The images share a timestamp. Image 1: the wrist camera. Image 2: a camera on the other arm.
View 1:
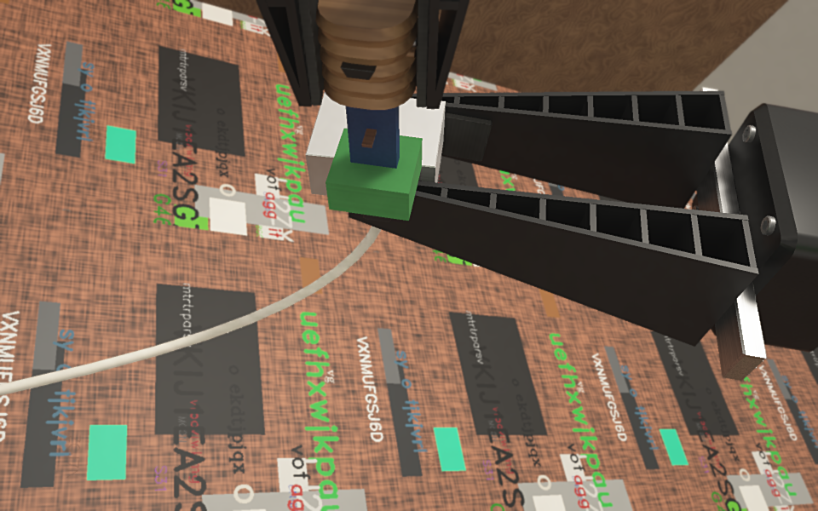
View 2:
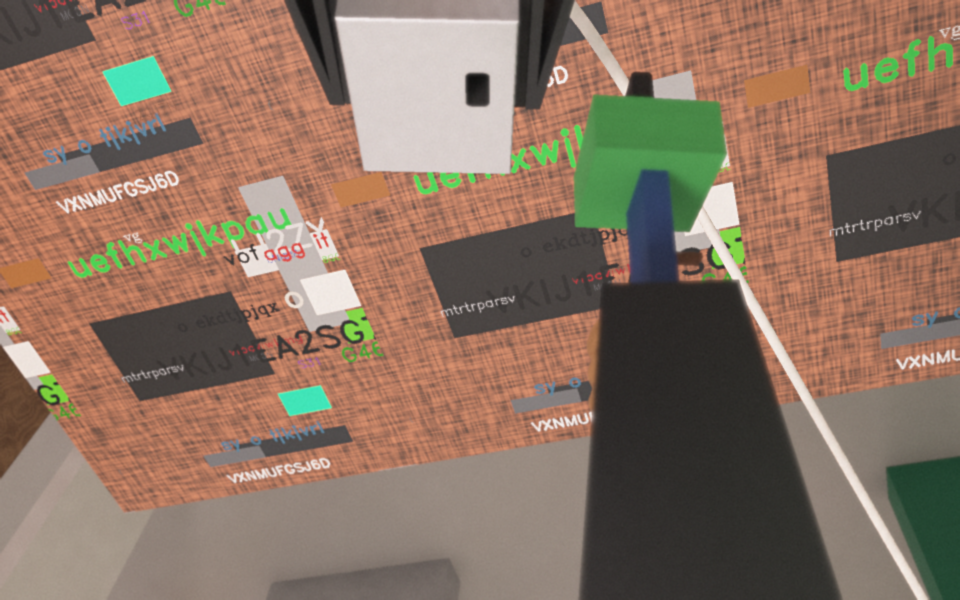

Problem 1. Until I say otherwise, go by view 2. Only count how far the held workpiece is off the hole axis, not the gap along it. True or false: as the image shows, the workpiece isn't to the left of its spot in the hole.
True
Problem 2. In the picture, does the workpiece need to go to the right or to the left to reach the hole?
It needs to go to the left.
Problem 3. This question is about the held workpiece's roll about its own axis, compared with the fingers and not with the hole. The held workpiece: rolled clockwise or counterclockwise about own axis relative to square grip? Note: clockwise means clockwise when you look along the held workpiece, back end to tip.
clockwise
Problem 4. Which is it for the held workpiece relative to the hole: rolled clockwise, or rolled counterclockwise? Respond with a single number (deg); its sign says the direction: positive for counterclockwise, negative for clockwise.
-3
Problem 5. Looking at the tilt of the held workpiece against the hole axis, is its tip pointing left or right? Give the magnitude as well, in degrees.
0°
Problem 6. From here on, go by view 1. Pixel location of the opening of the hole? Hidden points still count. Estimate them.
(386, 146)
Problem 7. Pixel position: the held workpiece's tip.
(378, 216)
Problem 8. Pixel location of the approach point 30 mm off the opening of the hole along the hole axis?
(384, 55)
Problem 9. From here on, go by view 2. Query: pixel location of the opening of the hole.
(477, 90)
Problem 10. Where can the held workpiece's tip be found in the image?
(637, 87)
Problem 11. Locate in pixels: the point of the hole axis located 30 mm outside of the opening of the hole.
(471, 251)
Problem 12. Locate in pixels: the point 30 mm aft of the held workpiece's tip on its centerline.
(651, 251)
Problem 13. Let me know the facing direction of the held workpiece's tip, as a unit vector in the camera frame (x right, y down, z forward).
[0.03, -0.87, 0.49]
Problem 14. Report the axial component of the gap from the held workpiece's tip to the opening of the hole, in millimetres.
0 mm
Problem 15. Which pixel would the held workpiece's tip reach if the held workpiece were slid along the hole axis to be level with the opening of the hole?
(637, 86)
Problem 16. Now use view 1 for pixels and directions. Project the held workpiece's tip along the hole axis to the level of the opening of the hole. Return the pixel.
(378, 216)
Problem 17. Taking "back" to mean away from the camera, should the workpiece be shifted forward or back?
back
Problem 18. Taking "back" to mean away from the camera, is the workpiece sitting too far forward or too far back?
too far forward
